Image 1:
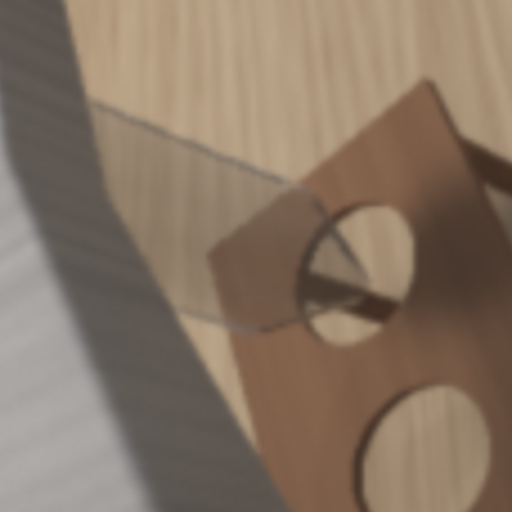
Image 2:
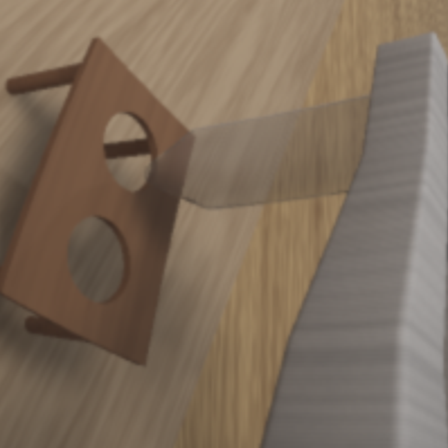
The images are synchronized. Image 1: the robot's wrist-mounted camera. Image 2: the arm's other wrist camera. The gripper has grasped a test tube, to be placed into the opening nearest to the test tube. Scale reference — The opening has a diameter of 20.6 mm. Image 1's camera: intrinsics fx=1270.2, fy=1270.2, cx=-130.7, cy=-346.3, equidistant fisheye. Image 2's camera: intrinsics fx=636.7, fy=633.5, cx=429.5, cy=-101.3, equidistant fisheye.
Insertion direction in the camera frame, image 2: [-0.94, 0.28, 0.18]

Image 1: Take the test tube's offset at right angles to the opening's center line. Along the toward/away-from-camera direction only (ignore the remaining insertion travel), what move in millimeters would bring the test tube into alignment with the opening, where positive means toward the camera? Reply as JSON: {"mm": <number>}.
{"mm": -6.3}

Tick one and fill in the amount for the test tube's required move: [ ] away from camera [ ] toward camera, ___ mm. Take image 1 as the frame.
Away from camera, 6.3 mm
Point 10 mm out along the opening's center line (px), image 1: [307, 256]

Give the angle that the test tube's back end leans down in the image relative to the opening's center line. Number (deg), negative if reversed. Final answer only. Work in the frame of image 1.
0
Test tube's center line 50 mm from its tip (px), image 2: [331, 149]
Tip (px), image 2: [150, 175]
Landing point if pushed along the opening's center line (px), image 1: [380, 295]
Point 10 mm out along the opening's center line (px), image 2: [161, 147]
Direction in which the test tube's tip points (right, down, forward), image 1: [0.82, 0.49, 0.29]
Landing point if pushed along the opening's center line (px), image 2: [133, 176]
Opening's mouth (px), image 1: [352, 272]
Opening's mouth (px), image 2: [132, 151]
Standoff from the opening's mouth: 5.8 mm
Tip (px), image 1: [355, 286]
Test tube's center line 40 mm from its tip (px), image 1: [136, 210]
